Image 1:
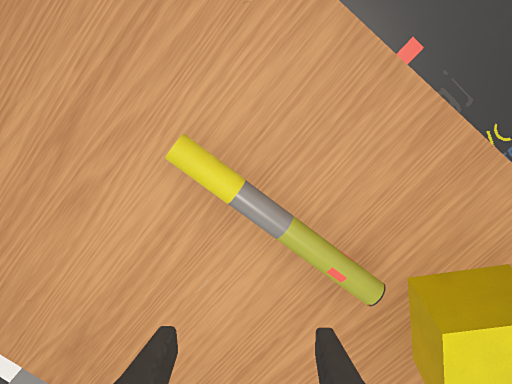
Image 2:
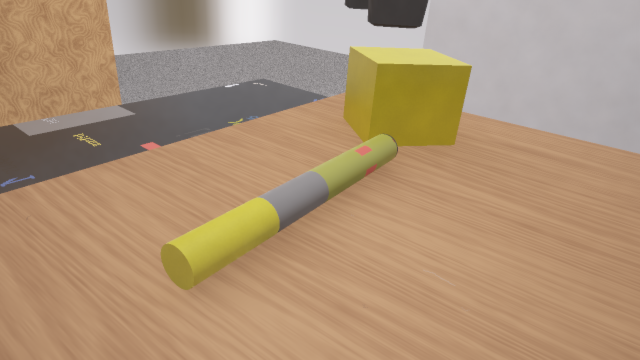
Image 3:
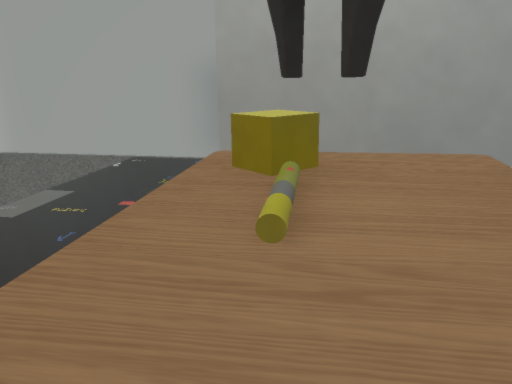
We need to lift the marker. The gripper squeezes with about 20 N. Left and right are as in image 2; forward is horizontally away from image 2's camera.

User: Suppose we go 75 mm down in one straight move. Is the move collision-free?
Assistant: No
